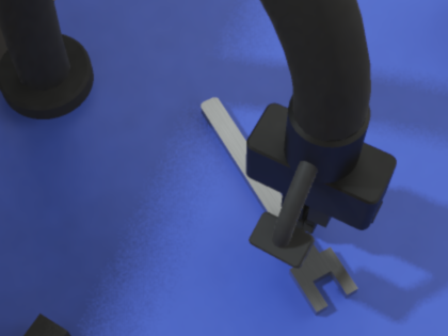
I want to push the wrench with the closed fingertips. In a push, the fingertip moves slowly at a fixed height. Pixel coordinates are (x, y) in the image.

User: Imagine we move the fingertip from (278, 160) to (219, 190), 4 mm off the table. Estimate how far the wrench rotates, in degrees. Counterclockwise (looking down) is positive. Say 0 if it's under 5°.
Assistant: 29
